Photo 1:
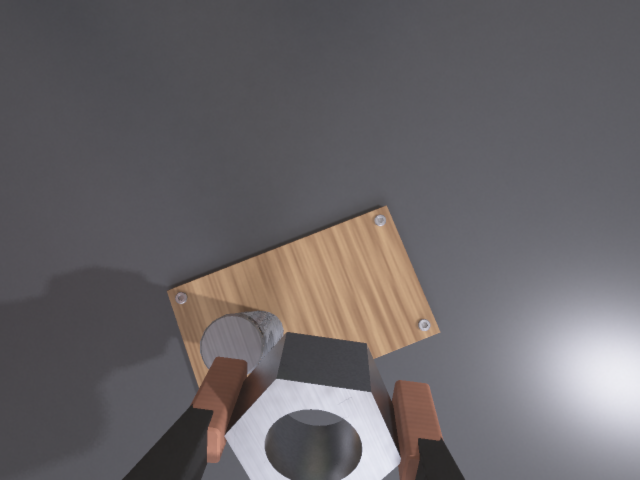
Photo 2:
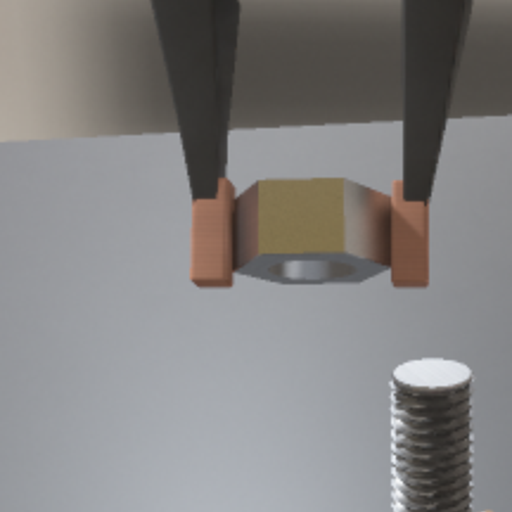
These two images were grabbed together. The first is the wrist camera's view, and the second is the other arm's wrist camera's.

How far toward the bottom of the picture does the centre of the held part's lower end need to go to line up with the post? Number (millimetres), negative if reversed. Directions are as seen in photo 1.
-8.6

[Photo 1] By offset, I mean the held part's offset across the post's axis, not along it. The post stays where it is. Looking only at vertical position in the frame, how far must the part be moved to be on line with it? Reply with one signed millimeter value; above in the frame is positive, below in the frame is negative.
+8.6 mm

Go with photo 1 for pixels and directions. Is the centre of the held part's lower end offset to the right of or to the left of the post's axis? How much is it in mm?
Right, 26.6 mm

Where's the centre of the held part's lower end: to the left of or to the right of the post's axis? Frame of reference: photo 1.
Right

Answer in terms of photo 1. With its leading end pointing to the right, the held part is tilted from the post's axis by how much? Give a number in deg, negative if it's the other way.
2

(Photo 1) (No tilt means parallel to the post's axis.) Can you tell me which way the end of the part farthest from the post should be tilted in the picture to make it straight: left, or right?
Right

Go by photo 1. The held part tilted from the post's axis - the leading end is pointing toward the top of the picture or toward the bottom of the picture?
Up

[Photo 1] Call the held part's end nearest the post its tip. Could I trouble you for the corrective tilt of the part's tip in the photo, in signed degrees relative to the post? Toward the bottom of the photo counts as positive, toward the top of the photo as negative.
+28°
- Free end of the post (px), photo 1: (231, 346)
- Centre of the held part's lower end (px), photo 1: (317, 392)
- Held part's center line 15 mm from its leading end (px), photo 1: (313, 441)
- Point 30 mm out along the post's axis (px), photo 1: (202, 359)
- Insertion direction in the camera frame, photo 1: [0.02, 0.15, 0.99]
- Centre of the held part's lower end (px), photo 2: (313, 270)
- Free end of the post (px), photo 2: (432, 372)
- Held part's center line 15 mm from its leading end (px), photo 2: (312, 207)
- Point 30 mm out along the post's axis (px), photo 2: (432, 249)
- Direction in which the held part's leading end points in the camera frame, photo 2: [0.04, 0.99, -0.15]
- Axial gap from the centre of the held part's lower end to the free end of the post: 23.4 mm
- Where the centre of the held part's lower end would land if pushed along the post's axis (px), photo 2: (316, 364)
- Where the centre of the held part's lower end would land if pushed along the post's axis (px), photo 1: (319, 376)
